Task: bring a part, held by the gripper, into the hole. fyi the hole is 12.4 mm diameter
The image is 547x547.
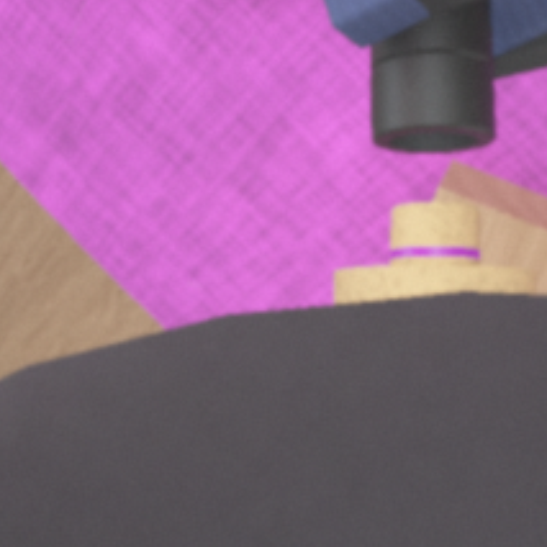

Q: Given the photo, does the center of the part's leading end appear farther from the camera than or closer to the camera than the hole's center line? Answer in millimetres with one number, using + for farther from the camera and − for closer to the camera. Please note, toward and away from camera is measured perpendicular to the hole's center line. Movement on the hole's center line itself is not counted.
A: -0.1
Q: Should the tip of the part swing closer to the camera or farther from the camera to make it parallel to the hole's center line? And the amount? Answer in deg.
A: 0°
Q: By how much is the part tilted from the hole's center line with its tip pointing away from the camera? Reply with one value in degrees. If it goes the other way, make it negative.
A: 0
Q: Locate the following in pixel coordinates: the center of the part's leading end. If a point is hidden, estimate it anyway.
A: [435, 208]
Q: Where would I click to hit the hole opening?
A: [433, 141]
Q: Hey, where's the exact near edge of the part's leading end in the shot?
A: [435, 202]
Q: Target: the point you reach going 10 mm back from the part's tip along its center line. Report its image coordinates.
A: [435, 281]
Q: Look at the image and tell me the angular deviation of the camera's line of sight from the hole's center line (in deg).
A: 77
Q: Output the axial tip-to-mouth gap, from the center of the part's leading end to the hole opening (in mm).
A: 9.4
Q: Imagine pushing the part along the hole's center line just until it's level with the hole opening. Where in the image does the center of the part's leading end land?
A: [433, 141]
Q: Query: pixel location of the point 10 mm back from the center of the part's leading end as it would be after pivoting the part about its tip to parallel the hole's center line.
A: [437, 281]
